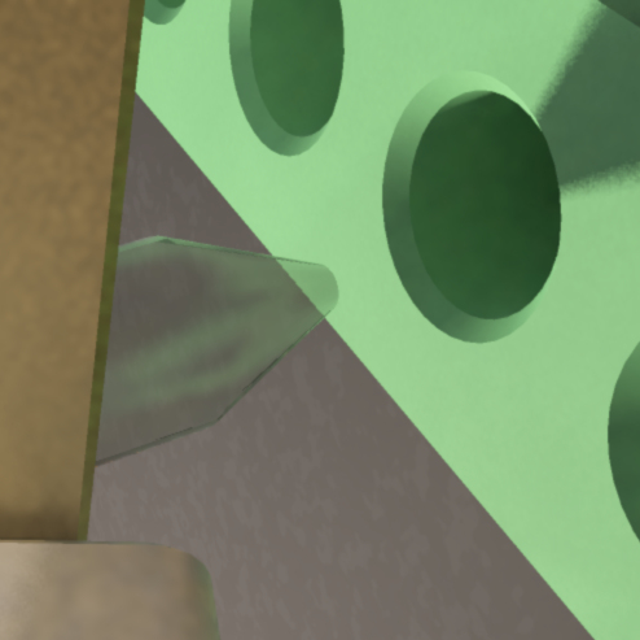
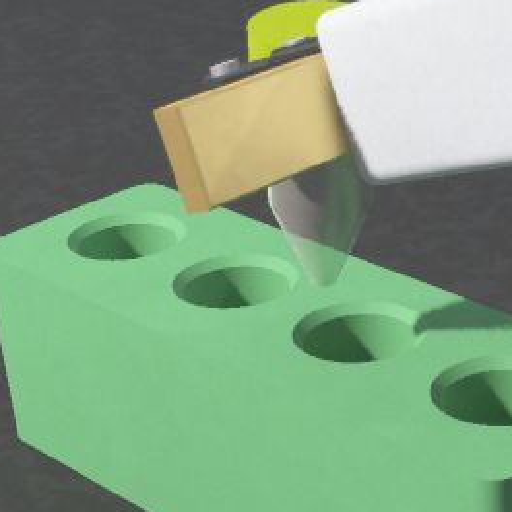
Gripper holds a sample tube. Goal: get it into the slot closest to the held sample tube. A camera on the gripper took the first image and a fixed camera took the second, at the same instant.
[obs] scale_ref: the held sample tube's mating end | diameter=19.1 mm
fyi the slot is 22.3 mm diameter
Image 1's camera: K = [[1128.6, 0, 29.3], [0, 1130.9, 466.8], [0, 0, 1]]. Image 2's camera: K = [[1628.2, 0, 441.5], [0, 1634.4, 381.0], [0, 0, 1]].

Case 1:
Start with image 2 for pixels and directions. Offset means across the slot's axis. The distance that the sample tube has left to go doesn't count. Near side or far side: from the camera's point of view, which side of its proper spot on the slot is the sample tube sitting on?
Near side
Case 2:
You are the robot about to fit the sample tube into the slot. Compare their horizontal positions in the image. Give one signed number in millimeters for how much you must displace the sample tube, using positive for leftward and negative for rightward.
-6.1 mm
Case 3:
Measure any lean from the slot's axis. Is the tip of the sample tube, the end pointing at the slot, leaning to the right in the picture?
No
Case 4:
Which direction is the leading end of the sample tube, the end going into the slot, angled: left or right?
left
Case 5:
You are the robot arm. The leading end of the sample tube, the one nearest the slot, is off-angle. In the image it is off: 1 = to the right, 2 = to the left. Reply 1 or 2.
2
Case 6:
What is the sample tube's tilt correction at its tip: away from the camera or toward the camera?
The tip needs 5° toward the camera.
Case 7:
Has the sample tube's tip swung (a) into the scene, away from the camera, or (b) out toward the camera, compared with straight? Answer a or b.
a
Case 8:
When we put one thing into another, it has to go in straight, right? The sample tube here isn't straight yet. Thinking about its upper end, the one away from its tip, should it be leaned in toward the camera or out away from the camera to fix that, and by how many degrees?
Out away from the camera, 5 degrees.
